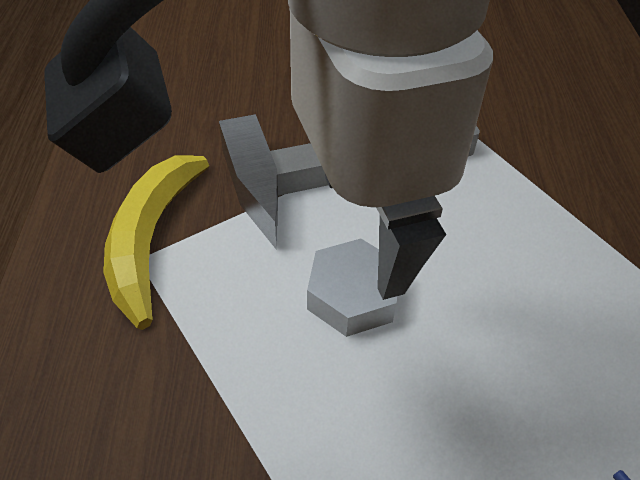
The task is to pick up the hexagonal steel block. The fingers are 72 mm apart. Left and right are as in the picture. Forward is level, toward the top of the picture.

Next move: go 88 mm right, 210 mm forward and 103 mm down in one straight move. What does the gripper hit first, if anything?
Nothing
